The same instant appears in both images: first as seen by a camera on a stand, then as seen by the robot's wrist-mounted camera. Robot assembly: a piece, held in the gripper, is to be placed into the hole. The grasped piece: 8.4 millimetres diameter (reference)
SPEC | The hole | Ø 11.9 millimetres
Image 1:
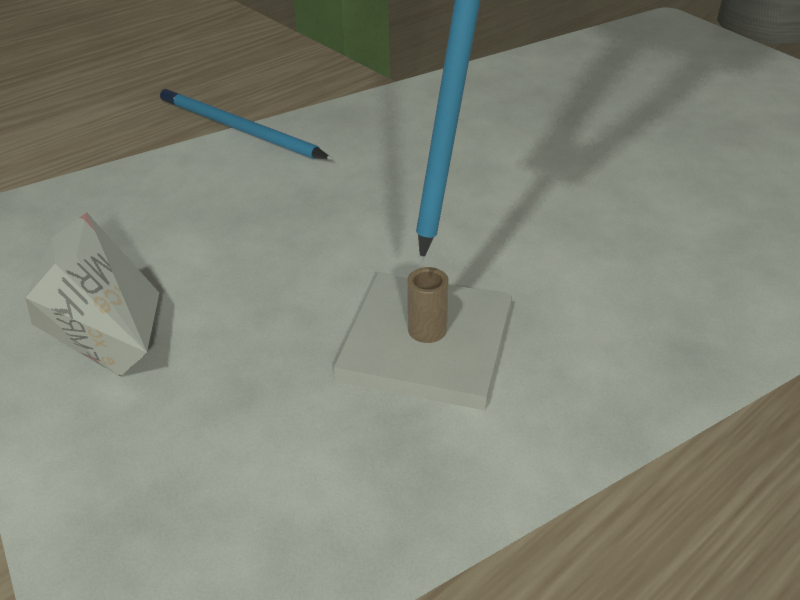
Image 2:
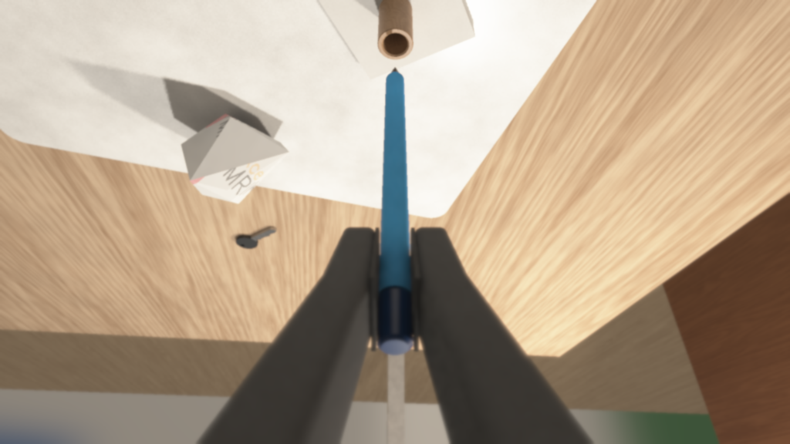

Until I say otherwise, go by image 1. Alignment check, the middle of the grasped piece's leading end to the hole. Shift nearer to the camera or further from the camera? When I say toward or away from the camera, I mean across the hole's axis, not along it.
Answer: Further
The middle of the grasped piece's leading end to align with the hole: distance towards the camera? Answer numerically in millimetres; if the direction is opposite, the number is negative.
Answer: -3.1
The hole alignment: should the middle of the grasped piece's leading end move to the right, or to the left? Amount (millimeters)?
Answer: 2.8 mm right
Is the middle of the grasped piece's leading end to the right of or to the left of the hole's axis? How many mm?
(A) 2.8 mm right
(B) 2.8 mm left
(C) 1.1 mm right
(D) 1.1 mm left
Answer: B
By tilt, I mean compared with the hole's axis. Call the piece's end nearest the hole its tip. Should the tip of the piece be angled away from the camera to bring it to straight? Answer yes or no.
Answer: yes
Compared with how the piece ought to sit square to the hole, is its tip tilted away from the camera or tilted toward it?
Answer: Toward it
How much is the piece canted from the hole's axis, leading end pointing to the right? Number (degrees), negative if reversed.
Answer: -9
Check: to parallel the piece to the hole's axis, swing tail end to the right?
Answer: No
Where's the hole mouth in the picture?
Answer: [428, 279]
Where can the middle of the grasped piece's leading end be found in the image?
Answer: [421, 262]
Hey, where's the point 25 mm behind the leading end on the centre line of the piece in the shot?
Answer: [431, 205]
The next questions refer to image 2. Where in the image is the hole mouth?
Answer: [395, 44]
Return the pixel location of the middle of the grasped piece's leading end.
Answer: [395, 67]
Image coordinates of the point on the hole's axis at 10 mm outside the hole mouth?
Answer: [395, 58]
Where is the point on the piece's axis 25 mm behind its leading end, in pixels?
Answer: [395, 92]
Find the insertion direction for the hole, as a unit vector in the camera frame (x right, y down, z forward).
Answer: [0.00, -0.83, 0.56]
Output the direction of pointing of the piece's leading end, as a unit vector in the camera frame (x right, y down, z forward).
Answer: [0.00, -0.68, 0.73]
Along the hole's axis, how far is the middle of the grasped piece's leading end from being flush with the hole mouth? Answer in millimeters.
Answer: 11.5 mm
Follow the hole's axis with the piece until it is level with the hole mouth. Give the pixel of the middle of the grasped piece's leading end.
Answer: [395, 52]
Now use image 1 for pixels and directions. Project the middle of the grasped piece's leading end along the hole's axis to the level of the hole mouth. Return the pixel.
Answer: [421, 284]
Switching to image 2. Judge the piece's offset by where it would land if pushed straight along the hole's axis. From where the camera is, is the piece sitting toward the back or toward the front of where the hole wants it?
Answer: back
